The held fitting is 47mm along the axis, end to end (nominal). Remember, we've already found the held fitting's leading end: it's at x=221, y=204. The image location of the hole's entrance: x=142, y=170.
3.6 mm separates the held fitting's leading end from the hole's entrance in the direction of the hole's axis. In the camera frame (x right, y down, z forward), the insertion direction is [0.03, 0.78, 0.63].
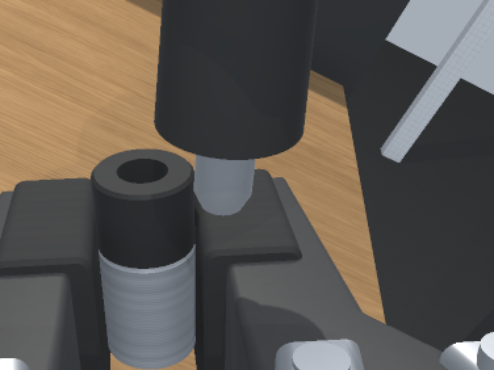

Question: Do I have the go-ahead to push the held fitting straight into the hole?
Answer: Not yet. Swing the held fitting's tail end 3.2° left and 2.3° farther from the camera, pivoting on its tip. Shift the held fitting 8.0 mm left and 13.8 mm farther from the camera. Then push it straight in.
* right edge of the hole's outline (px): x=168, y=170
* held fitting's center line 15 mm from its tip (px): x=235, y=47
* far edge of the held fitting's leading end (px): x=220, y=193
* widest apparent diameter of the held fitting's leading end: 41 px
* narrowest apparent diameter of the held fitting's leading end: 22 px
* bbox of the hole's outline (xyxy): [116, 158, 168, 183]
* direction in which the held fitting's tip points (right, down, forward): [-0.03, 0.75, 0.66]
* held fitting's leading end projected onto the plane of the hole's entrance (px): x=220, y=236
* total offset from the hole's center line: 16.0 mm
